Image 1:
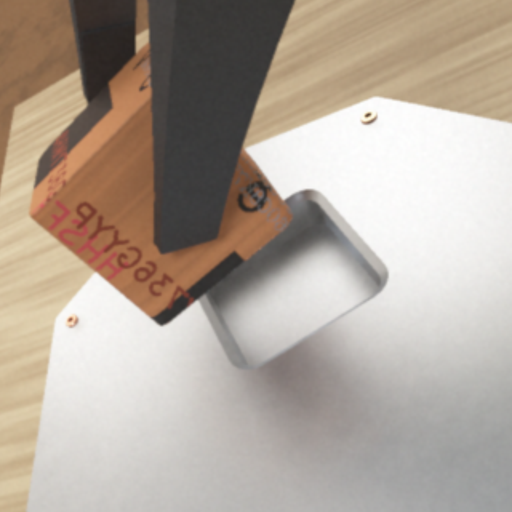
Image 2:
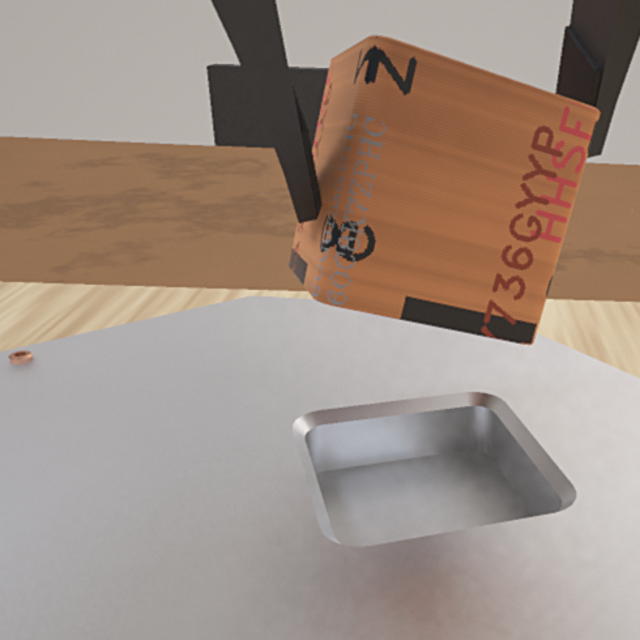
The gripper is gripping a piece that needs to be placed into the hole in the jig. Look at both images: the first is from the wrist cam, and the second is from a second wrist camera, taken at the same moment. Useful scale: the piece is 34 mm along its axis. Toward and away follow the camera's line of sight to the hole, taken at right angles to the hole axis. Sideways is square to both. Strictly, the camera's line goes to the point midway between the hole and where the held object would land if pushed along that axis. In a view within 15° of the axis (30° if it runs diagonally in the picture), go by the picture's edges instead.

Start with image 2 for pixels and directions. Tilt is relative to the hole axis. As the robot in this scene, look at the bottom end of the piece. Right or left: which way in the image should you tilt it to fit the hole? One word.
right

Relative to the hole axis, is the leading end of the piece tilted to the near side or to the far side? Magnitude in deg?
near side, 13°

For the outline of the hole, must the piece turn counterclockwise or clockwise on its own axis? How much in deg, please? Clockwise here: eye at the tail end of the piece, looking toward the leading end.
counterclockwise, 2°

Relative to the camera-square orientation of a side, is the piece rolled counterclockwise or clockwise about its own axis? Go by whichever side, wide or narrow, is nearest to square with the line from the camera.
counterclockwise

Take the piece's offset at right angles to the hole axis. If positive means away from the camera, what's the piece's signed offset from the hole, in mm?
+7.3 mm

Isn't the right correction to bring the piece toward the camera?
Yes
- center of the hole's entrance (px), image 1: [277, 274]
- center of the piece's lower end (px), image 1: [209, 239]
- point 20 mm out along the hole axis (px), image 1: [245, 223]
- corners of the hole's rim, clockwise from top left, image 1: [190, 269], [308, 189], [386, 280], [243, 368]
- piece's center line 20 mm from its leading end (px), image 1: [144, 174]
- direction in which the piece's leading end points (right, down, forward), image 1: [0.68, 0.56, 0.47]
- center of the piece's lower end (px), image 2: [403, 303]
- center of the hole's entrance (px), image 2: [425, 456]
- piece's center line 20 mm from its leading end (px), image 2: [434, 176]
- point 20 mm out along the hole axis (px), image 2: [428, 345]
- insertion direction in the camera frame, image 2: [-0.03, 0.89, 0.46]
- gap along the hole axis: 23.9 mm
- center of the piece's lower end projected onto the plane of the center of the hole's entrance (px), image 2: [402, 433]
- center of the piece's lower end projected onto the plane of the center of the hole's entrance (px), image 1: [251, 297]

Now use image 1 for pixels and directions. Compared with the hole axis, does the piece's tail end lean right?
no

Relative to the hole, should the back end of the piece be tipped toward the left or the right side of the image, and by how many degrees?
Toward the right side, 9 degrees
